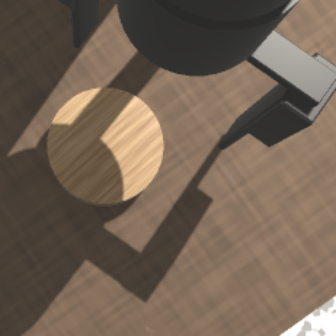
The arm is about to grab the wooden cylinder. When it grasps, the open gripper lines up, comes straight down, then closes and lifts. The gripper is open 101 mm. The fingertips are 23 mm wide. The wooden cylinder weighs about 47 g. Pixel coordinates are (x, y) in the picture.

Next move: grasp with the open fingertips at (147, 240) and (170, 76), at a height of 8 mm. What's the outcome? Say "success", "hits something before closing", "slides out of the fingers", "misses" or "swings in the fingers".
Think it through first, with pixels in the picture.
Way in: clear.
The fingers overlap it by 13 mm from their tips.
They meet a corner or a slope.
That's too steep for friction to hold.
Answer: slides out of the fingers
